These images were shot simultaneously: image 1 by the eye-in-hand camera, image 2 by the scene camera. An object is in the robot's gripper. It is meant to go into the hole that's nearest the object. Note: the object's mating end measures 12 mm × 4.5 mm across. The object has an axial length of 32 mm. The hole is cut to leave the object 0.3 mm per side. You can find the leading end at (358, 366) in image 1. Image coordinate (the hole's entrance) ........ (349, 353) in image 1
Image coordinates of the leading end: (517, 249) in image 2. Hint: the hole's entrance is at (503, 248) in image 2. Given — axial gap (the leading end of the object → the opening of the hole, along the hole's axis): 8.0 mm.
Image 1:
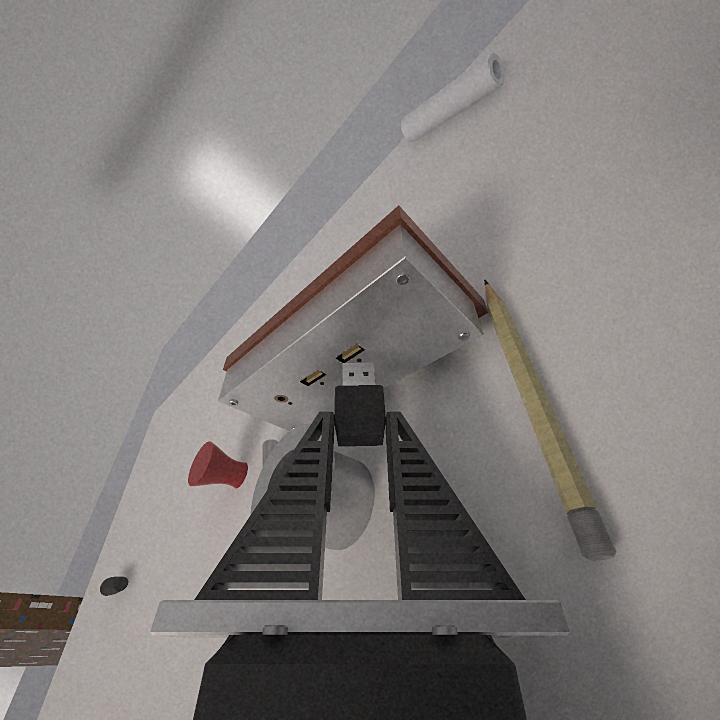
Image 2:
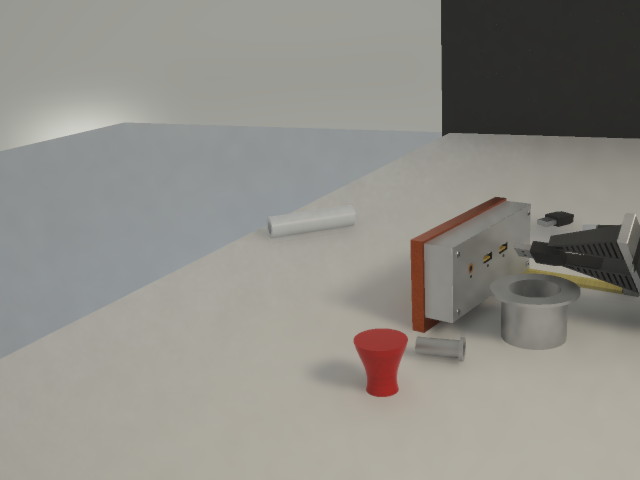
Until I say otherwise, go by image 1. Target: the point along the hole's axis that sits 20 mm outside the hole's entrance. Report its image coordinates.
(349, 395)
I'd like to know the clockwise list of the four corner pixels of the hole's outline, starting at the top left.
(334, 358), (356, 343), (365, 349), (343, 363)
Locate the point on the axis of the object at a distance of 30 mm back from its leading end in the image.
(360, 436)
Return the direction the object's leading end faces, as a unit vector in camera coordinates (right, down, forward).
[-0.03, -0.76, 0.65]
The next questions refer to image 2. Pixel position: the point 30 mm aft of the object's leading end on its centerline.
(561, 255)
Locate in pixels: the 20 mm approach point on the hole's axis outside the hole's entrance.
(531, 252)
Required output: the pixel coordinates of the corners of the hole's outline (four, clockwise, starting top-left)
(499, 246), (507, 241), (507, 249), (499, 254)
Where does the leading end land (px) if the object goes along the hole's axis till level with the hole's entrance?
(505, 247)
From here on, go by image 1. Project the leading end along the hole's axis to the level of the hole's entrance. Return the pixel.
(358, 350)
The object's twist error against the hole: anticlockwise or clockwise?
The twist error is clockwise.
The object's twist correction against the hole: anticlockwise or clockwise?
The twist correction is anticlockwise.
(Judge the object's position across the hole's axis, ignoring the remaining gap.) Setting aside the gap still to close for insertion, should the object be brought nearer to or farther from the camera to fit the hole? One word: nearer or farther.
farther
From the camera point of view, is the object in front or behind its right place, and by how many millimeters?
In front, 2.2 mm
